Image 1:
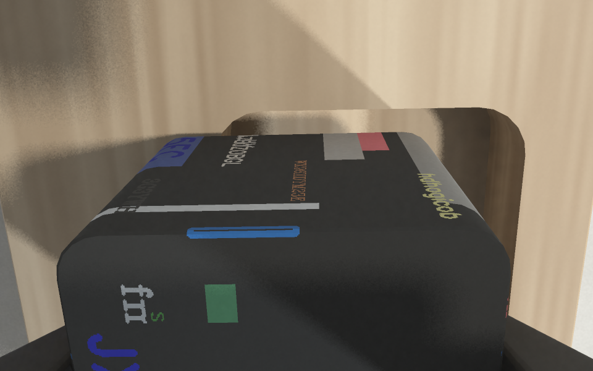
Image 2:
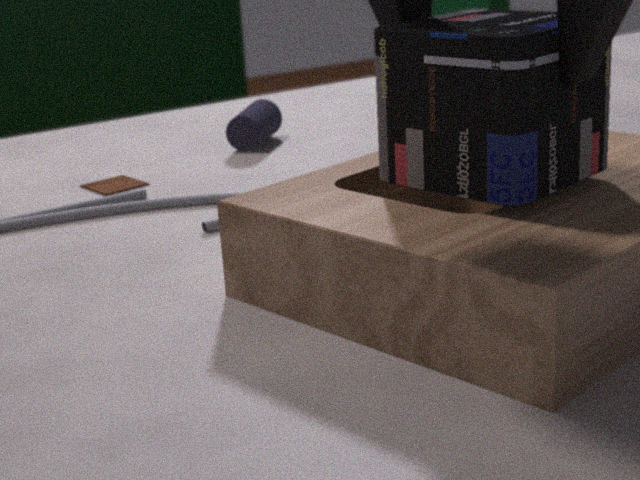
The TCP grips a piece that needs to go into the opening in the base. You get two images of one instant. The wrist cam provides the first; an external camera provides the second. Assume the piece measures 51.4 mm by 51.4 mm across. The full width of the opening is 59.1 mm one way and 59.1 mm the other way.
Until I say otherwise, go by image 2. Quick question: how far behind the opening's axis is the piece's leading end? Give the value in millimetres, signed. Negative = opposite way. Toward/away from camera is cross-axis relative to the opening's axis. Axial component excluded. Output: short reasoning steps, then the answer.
Image 2: leading end at (492, 173), opening at (455, 177)
Image 1: leading end at (296, 261), opening at (367, 254)
Let g be the gap along the axis, d the offset away from image 2's camera, and s the offset to the right in image 2
s ≈ 11.2 mm
In image 2 it looks 0.9 mm out along the axis: 0.96 g + 0.27 d - 0.01 s = 0.9
In image 1 it looks -1.2 mm out along the axis: 0.44 g + 0.81 d + 0.39 s = -1.2
Solving: g = 3.5 mm, d = -8.8 mm
Answer: -8.8

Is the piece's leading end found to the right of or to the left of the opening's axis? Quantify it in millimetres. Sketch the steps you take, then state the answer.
Leading end at (492, 173), opening at (455, 177)
Gap along the axis ≈ 3.4 mm
Pushed straight in, it lands at (492, 184)
Its miss has a component of 37.0 px to the right
Scale that way ≈ 3.32 px/mm
Offset = 37.0 / 3.32 = 11.1 mm
Answer: 11.1 mm right

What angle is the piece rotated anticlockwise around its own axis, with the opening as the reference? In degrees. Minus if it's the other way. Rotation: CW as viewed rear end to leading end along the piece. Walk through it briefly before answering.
Across its leading end, its midline runs from (425, 161) to (568, 186)
Matched to the opening, that would run from (425, 161) to (568, 186)
So it's rolled about 0°
Answer: 0

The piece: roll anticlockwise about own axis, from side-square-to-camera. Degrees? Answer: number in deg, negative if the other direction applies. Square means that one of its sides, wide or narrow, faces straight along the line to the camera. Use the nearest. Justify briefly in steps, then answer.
Across its leading end, its midline runs from (425, 161) to (568, 186)
Square to the camera, that would run from (406, 174) to (581, 172)
So it's rolled about 35° clockwise
Answer: -35
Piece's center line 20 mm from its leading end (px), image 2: (492, 107)
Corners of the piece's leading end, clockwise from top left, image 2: (371, 180), (474, 145), (614, 166), (516, 209)
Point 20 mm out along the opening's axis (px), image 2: (454, 113)
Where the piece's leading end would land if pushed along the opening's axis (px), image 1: (297, 253)
